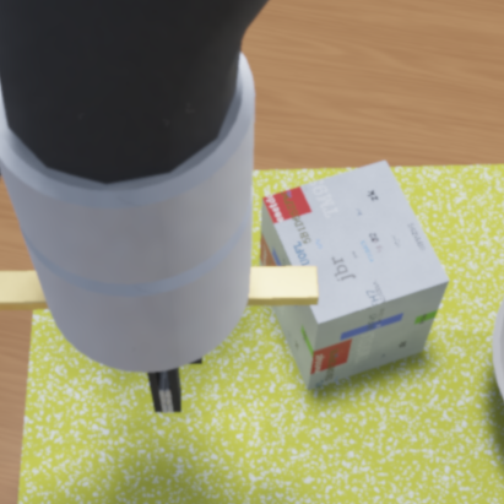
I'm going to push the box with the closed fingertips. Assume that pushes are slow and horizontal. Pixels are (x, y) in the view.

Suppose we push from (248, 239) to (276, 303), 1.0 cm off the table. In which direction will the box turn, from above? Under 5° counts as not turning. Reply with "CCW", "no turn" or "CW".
CCW
